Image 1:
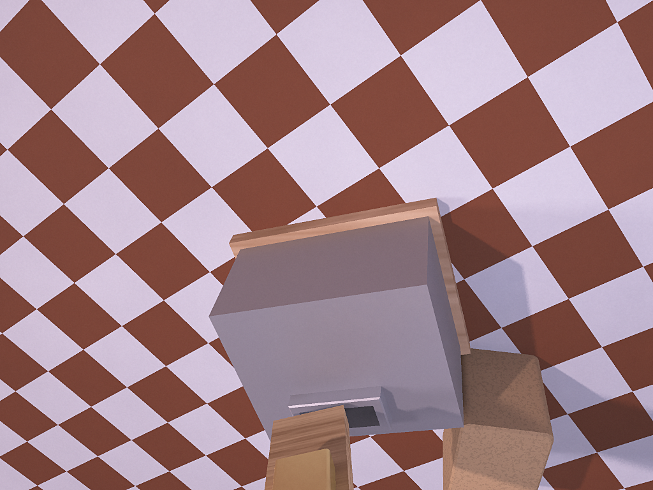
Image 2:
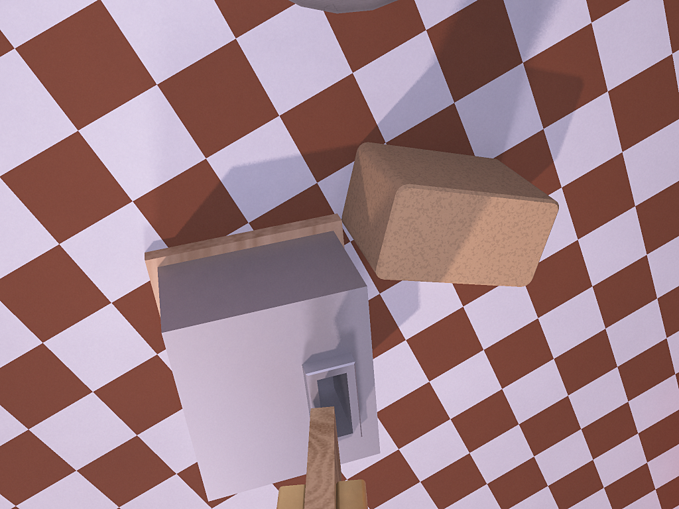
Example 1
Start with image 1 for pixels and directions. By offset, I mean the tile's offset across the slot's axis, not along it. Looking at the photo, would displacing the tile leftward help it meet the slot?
No

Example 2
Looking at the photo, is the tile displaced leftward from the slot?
Yes

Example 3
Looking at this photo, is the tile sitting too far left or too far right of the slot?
It's sitting too far left.

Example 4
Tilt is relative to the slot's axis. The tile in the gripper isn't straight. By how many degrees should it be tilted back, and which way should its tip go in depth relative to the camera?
18°, tip toward the camera

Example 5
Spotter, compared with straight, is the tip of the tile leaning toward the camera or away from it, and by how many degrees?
Away from the camera, 18°

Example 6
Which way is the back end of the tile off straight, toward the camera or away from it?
Toward the camera, by 18°.

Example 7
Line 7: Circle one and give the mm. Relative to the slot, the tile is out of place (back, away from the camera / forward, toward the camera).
Forward, toward the camera, 1.3 mm

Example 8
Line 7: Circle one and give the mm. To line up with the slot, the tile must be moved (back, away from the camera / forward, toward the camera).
Back, away from the camera, 1.3 mm

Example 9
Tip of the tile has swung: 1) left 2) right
1

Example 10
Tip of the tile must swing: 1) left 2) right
2

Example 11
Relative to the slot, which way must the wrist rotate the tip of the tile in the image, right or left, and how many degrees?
Right, 6 degrees
